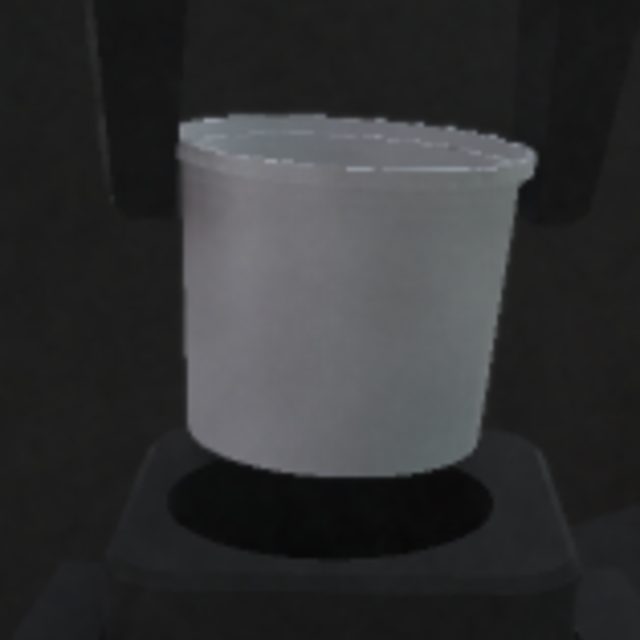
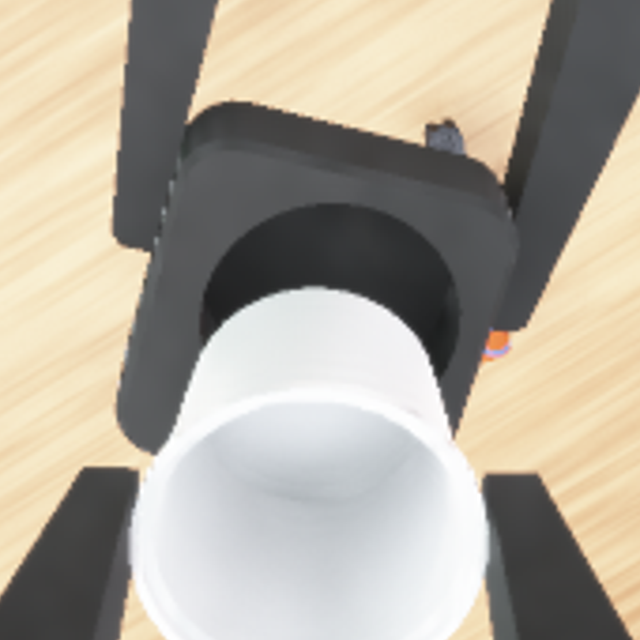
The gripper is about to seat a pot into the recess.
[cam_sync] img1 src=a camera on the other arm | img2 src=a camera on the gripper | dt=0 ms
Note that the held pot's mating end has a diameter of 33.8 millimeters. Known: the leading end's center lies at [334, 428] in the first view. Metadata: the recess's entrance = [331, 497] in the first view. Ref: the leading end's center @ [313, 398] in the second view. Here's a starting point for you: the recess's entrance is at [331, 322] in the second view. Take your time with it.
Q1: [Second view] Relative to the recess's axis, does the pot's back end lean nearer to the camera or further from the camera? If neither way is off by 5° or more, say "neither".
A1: neither
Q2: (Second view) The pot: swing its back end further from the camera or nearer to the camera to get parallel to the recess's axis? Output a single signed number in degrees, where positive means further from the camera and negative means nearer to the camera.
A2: 1
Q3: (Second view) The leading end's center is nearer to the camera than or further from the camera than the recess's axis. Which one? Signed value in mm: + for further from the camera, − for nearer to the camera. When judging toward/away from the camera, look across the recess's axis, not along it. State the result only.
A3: 9
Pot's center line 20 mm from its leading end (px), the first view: [345, 261]
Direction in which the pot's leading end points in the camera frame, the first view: [-0.07, 0.99, 0.12]
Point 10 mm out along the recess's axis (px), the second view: [333, 358]
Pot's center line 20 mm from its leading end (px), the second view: [311, 480]
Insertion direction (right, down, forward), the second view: [-0.09, -0.32, 0.94]
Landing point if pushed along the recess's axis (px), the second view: [313, 380]
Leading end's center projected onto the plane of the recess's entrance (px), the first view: [332, 469]
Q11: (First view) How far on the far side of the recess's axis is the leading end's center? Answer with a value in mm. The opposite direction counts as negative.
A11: 9
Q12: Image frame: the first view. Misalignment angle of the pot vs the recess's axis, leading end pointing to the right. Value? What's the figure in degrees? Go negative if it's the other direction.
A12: -2
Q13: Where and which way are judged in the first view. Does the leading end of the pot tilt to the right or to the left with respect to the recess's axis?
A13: Left
